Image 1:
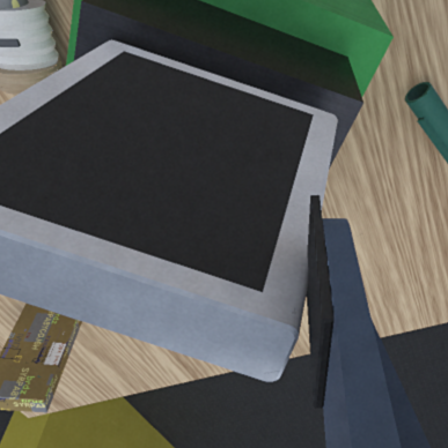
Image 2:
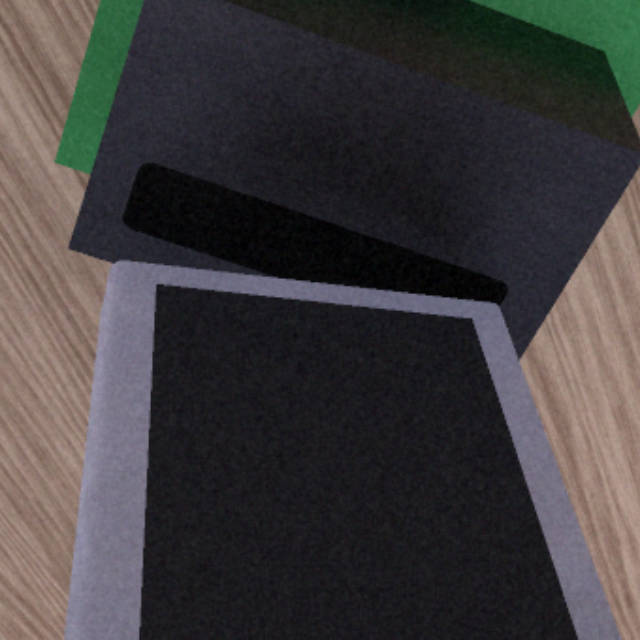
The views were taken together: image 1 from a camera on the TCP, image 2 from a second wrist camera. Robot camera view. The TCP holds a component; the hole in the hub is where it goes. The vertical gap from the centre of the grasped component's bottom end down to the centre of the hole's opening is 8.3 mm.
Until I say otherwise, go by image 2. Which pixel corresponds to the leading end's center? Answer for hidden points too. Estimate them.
[307, 311]
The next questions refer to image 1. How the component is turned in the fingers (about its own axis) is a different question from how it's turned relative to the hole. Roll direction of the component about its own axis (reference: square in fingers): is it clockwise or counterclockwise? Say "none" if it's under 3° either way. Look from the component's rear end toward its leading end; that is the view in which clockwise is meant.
Clockwise
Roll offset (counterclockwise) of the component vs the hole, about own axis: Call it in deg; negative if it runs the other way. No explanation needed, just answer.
+5
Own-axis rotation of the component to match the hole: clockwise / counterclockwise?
Clockwise
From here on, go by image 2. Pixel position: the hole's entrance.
[317, 255]
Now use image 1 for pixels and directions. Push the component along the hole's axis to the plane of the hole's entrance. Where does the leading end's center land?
[221, 87]
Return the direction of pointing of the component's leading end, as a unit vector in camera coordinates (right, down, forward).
[0.17, -0.56, 0.81]
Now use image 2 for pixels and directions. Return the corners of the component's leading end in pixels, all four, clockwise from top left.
[115, 259], [498, 303], [474, 356], [102, 319]
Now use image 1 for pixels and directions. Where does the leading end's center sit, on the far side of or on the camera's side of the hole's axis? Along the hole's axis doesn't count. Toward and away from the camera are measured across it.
Camera's side
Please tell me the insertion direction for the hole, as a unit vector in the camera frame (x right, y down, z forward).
[-0.01, -0.62, 0.79]
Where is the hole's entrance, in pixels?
[218, 104]
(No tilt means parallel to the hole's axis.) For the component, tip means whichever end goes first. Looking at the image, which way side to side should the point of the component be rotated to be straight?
Left
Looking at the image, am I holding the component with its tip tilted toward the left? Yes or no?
No
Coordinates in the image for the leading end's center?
[218, 99]
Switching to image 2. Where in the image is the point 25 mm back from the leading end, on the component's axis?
[324, 434]
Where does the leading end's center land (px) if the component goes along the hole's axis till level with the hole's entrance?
[311, 279]
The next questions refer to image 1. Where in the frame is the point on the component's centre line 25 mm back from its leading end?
[190, 138]
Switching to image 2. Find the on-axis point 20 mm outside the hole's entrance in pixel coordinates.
[307, 336]
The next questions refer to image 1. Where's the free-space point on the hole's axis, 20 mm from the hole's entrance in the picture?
[212, 137]
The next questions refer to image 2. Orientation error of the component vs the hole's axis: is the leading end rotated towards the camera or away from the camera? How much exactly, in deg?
2° towards
